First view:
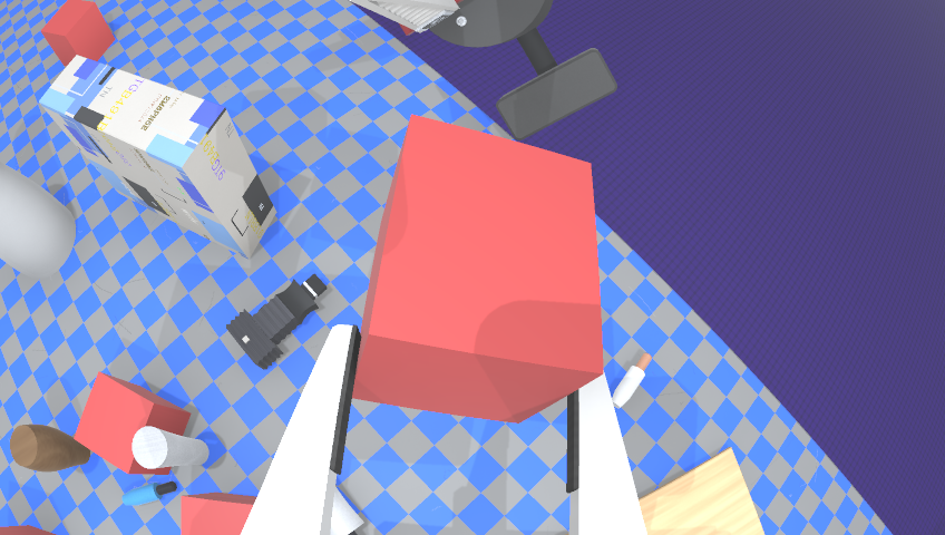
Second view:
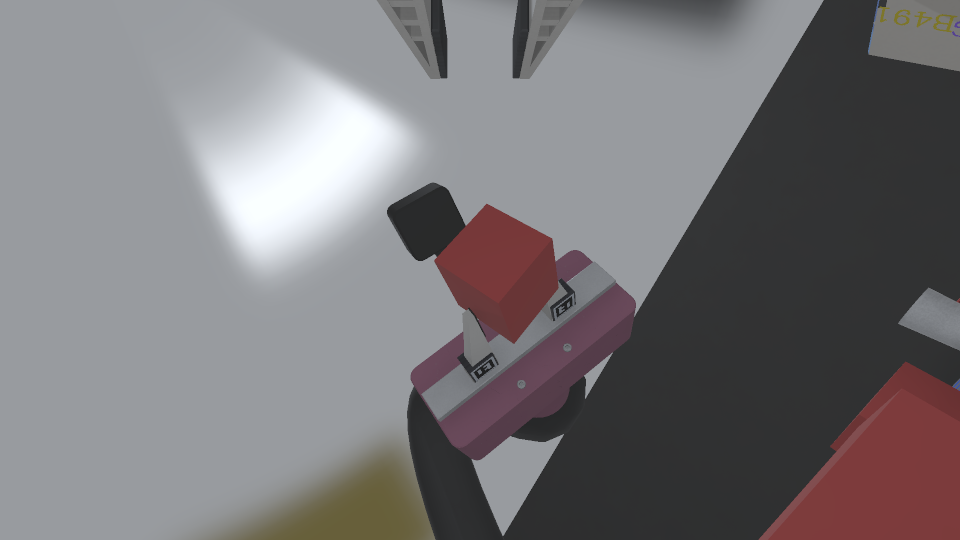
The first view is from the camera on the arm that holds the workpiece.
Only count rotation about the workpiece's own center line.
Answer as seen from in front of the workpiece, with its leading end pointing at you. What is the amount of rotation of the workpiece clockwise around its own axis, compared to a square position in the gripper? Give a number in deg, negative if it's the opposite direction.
-14
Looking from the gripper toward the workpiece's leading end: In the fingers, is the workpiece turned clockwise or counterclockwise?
Clockwise
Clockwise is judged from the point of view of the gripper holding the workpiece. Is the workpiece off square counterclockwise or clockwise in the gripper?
Clockwise
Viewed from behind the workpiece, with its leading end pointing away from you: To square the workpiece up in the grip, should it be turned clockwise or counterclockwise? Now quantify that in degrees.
14 degrees counterclockwise
